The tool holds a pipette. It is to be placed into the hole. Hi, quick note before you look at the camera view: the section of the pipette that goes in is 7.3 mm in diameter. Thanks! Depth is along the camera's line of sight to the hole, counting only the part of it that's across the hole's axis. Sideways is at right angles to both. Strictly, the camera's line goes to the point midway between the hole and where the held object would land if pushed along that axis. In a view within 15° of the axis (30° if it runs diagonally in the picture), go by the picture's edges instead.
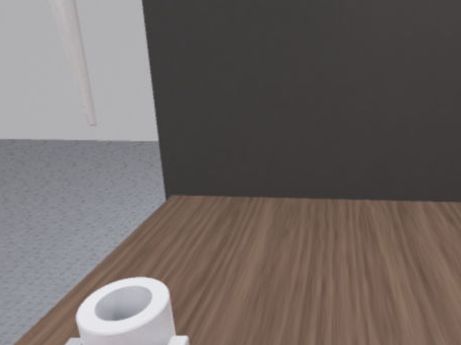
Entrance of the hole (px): (124, 302)
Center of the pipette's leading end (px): (93, 125)
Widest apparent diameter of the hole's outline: 61 px
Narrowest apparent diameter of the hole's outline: 31 px
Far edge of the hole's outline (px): (121, 287)
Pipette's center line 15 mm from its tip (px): (74, 51)
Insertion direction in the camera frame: [0.01, 0.94, 0.35]
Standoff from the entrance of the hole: 46.2 mm
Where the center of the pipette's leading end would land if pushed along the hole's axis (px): (129, 305)
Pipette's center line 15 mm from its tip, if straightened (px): (77, 50)
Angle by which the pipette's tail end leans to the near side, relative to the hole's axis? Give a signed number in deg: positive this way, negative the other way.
2.4
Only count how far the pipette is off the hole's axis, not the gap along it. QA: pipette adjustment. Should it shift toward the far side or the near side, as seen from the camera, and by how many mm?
Far side, 1.9 mm
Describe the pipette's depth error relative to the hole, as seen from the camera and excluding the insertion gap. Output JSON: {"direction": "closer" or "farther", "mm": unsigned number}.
{"direction": "closer", "mm": 1.9}
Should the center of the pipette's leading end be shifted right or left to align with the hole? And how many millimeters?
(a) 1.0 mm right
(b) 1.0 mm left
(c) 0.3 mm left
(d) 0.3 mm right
b
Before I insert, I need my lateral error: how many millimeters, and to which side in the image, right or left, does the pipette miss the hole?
1.0 mm, right
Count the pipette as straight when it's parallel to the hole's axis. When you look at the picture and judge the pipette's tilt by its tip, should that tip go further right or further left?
The tip should go further left.
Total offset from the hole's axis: 2.2 mm
